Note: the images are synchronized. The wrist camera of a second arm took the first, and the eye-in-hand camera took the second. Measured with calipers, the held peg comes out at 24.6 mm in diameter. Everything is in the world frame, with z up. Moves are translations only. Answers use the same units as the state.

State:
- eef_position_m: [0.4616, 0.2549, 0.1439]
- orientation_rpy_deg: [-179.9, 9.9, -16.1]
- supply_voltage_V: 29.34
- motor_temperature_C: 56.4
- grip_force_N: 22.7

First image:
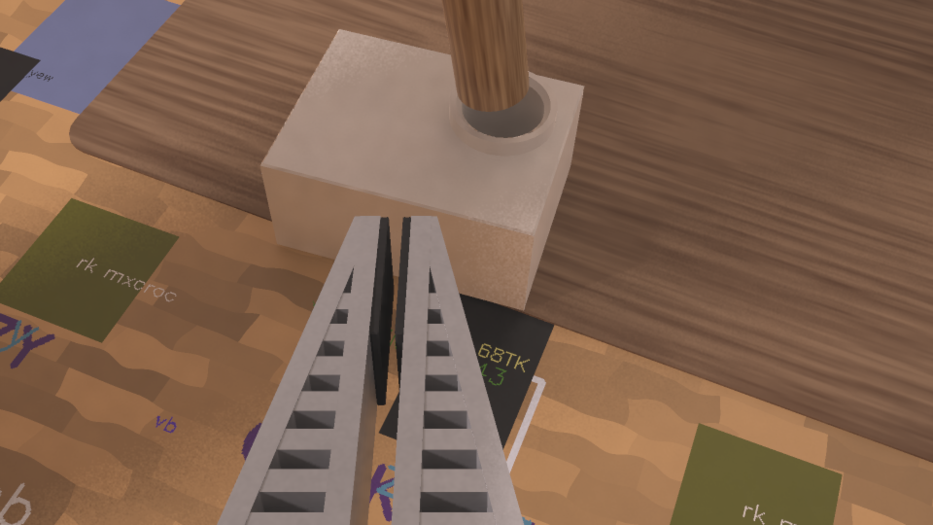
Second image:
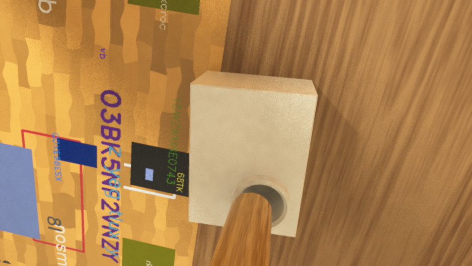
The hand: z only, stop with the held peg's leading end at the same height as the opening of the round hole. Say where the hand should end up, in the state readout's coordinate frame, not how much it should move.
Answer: [0.4616, 0.2549, 0.1324]

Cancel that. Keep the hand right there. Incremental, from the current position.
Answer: [0.0000, 0.0000, 0.0000]
